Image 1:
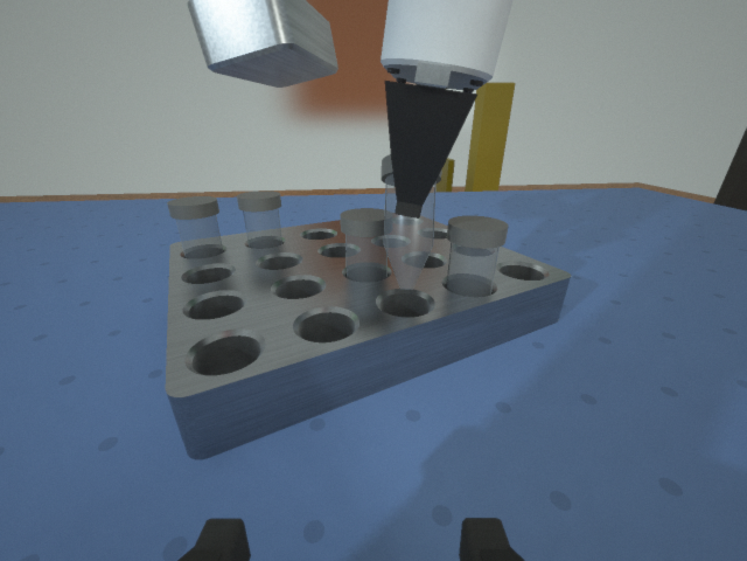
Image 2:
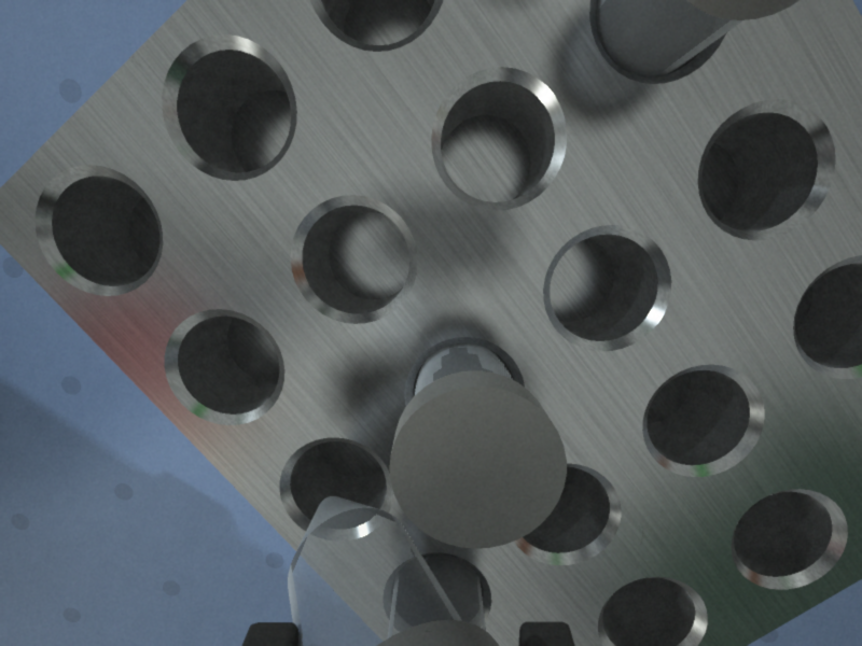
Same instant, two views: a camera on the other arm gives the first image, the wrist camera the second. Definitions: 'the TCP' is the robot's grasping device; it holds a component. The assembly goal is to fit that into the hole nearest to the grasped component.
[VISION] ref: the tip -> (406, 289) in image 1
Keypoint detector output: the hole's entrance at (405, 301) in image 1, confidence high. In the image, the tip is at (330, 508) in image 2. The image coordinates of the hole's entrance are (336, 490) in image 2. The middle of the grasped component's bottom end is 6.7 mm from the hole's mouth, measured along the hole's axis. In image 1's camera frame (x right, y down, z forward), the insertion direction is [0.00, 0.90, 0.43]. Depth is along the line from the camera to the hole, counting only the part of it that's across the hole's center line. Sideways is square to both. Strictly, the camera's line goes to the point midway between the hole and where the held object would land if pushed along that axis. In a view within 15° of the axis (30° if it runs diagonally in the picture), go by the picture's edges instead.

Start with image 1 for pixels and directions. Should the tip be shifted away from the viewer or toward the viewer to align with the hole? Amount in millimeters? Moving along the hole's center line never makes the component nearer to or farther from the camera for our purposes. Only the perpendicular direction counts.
0.2 mm toward
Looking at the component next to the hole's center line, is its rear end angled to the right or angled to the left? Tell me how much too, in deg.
1° left
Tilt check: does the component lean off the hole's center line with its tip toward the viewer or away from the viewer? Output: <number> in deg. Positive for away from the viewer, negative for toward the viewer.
-25
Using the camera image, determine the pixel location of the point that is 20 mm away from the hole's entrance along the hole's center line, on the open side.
(407, 263)
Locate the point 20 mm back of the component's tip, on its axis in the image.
(408, 247)
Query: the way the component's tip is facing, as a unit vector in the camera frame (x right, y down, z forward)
[-0.04, 1.00, 0.01]
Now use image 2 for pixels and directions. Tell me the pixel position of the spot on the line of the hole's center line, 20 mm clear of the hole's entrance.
(313, 546)
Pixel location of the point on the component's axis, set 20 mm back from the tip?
(350, 562)
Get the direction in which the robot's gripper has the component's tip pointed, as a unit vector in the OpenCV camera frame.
[-0.41, -0.13, 0.90]
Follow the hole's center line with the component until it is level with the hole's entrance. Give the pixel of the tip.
(337, 491)
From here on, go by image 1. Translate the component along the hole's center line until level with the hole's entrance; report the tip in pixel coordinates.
(405, 301)
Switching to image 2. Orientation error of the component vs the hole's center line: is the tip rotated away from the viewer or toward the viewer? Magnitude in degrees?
12° away
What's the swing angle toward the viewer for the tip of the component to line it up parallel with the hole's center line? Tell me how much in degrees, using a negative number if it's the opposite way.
+12
